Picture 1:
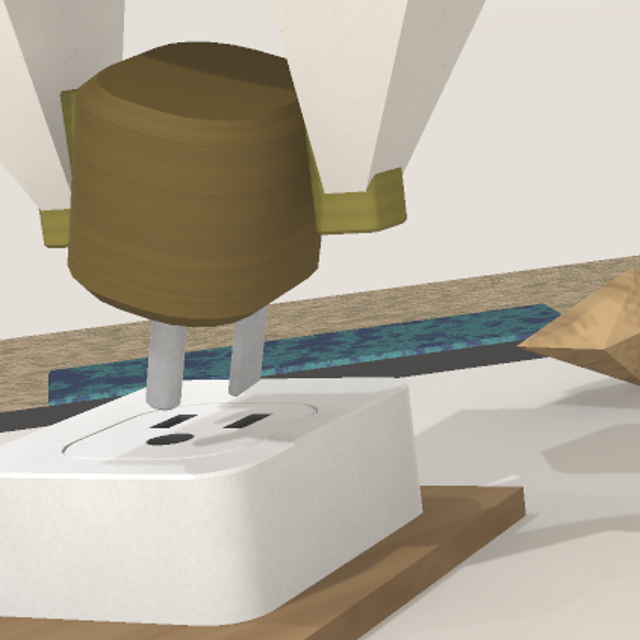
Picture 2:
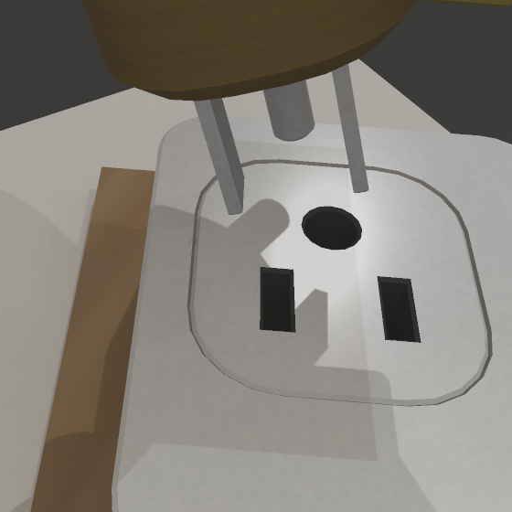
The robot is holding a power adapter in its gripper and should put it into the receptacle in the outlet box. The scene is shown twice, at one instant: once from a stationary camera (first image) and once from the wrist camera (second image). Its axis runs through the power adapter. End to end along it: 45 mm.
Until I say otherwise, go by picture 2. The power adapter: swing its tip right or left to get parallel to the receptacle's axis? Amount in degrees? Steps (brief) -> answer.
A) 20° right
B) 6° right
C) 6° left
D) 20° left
Tip at (296, 160)
10 mm back along its center line: (277, 79)
If it were straight, that would be at (311, 84)
The difference has a component of 34.8 px left
At about 10.02 px/mm, that's 34.8 / 10.02 = 3.5 mm
Its rear end leans asin(3.5 / 10) = 20° that way, so its tip points right
Final answer: D

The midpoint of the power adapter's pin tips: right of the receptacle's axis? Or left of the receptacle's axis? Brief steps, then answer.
Tip at (296, 160), receptacle at (334, 266)
Gap along the axis ≈ 7.8 mm
Pushed straight in, it lands at (285, 211)
Its miss has a component of 60.4 px left
Scale that way ≈ 8.97 px/mm
Offset = 60.4 / 8.97 = 6.7 mm
Final answer: left

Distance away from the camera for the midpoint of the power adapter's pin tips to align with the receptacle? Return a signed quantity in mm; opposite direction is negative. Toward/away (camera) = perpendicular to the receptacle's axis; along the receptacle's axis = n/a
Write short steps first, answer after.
Picture 2: tip at (296, 160), receptacle at (334, 266)
Picture 1: tip at (185, 388), receptacle at (192, 429)
Let g be the gap along the axis, d the offset away from picture 2's camera, and s the offset to the right in picture 2
s ≈ -6.7 mm
In picture 2 it looks 9.9 mm out along the axis: 0.67 g + 0.74 d + 0.04 s = 9.9
In picture 1 it looks 5.8 mm out along the axis: 0.98 g - 0.14 d + 0.14 s = 5.8
Solving: g = 7.8 mm, d = 6.7 mm
Final answer: -6.7

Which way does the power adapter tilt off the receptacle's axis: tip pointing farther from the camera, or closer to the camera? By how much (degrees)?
closer, 4°
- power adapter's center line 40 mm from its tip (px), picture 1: (208, 115)
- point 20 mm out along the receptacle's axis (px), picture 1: (173, 293)
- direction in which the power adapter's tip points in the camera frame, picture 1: [-0.14, 0.88, 0.46]
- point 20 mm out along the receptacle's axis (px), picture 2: (376, 122)
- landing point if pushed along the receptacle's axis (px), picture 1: (193, 443)

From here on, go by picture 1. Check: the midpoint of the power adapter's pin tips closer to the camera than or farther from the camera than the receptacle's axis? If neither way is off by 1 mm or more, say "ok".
closer

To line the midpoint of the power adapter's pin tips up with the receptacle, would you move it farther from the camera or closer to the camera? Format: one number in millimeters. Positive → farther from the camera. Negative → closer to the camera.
+9.5
